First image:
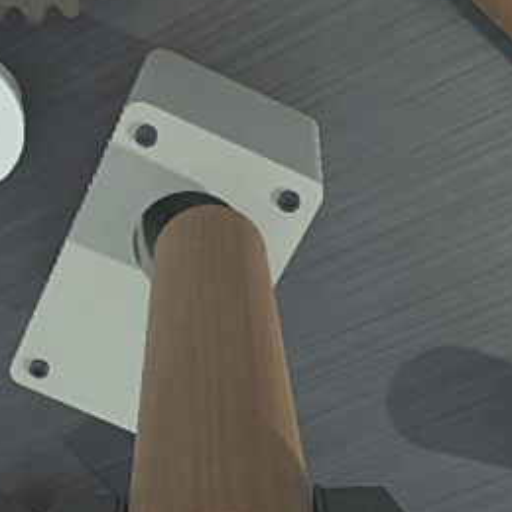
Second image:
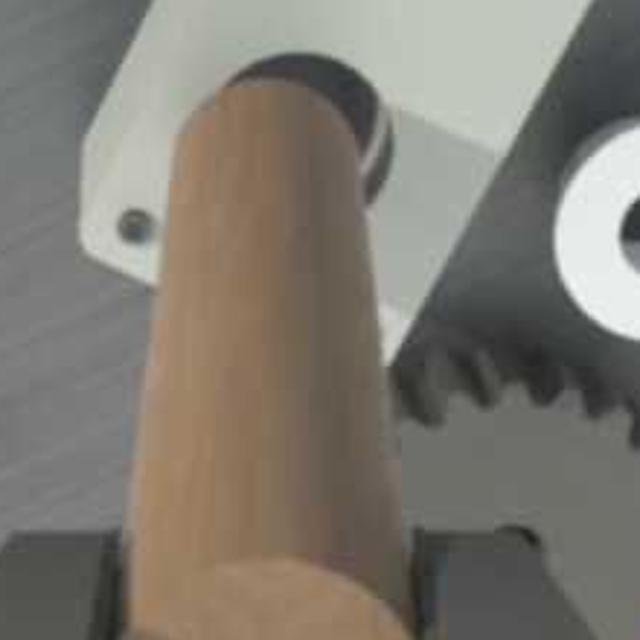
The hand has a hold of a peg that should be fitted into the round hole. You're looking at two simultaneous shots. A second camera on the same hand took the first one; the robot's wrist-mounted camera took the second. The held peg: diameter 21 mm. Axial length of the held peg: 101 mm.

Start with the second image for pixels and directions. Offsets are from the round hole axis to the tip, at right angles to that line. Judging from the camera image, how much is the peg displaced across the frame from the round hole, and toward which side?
4.0 mm toward the left
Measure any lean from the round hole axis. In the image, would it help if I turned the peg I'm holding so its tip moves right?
No
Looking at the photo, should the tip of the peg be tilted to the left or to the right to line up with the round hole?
To the left.
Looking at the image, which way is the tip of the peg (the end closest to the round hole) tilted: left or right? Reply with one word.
right
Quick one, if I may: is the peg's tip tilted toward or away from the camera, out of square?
Toward
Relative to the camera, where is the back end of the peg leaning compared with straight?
Away from the camera
